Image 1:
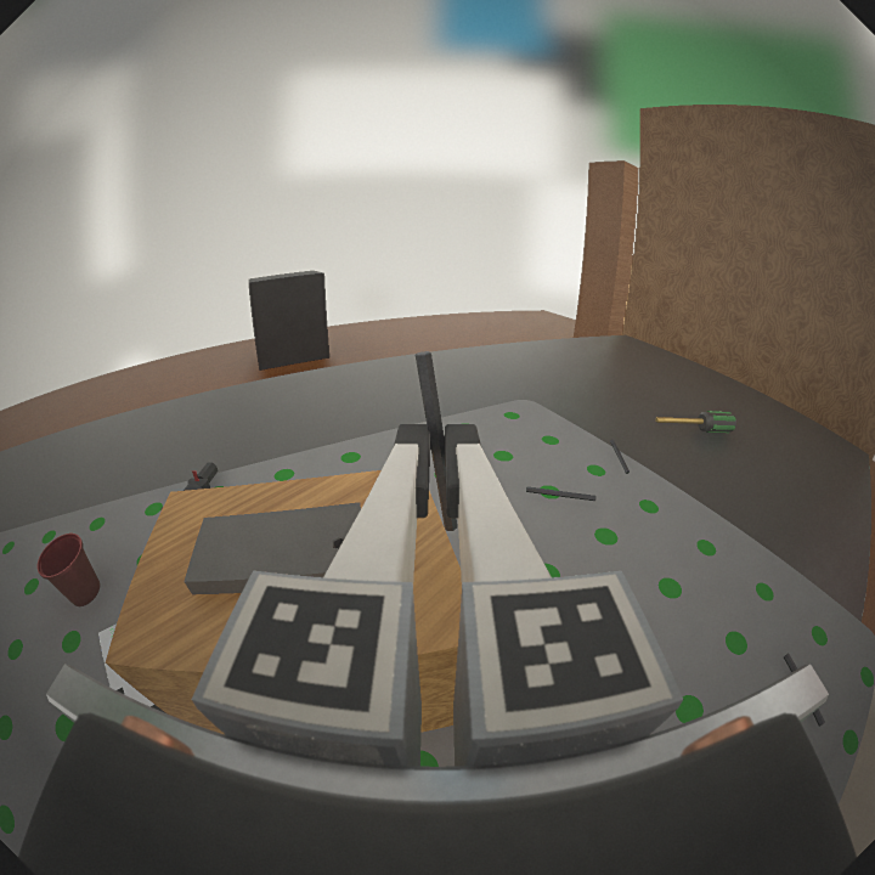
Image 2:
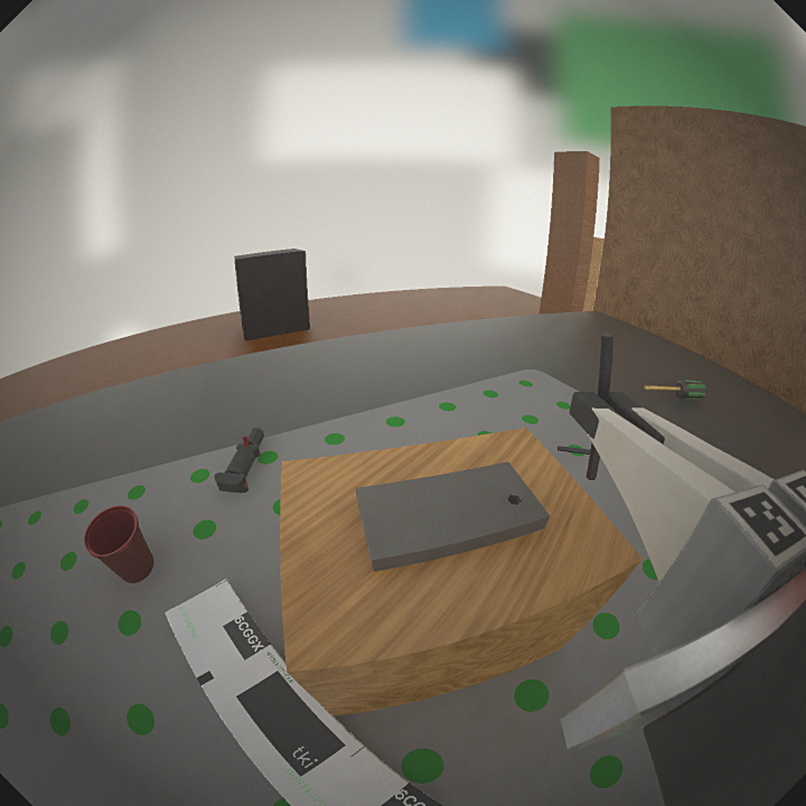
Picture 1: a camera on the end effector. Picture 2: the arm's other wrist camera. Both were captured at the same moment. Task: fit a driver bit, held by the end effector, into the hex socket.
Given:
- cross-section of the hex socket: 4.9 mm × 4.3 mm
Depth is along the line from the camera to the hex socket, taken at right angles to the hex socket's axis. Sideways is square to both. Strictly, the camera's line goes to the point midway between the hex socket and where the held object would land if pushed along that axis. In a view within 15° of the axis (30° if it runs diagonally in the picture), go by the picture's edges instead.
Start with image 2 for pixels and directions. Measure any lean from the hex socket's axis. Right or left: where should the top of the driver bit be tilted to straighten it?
right
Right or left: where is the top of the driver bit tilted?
left
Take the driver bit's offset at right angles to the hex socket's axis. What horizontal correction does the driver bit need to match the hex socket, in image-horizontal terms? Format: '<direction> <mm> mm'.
left 22.6 mm
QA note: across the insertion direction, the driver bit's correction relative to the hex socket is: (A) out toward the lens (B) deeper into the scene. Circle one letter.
A
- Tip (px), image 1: (451, 527)
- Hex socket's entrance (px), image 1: (340, 543)
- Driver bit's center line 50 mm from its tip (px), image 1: (424, 365)
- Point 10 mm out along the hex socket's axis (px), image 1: (335, 518)
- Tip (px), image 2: (591, 477)
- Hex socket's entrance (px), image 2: (514, 499)
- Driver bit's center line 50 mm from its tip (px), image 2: (607, 344)
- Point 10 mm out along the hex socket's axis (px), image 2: (521, 476)
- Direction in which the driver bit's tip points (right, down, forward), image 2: [0.14, 0.90, 0.41]
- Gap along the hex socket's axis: 0.9 mm
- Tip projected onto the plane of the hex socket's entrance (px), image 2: (590, 479)
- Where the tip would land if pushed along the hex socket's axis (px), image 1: (451, 529)
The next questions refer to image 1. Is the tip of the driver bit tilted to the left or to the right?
The tip is tilted to the right.
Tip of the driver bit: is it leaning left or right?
Right.
